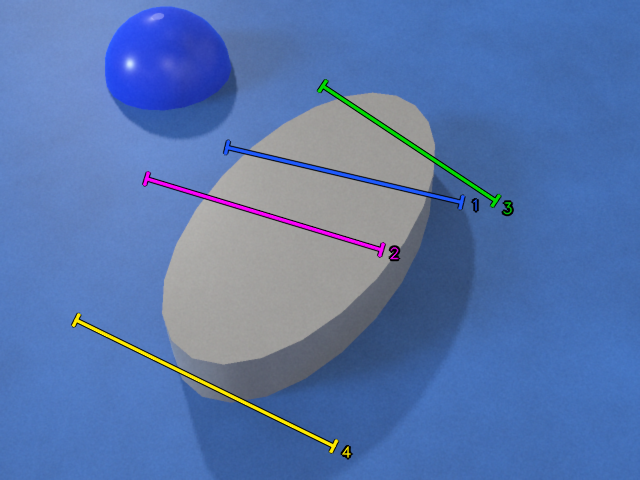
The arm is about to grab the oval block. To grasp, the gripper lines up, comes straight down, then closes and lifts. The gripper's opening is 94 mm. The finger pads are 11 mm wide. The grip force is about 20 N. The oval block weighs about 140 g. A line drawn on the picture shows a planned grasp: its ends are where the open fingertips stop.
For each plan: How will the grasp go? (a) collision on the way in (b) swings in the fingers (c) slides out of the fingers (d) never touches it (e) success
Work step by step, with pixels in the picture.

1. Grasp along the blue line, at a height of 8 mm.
Open fingertips: [226, 147] and [461, 202]
Way in: clear.
The fingers overlap it by 12 mm from their tips.
Width at the pads: 64 mm
Once gripped, the pads press on it about 10° from head-on.
Weight: about 140 g
Center of mass: [310, 228], 32 mm horizontally from the middle of where it's gripped
The pads can hold that.
Answer: e
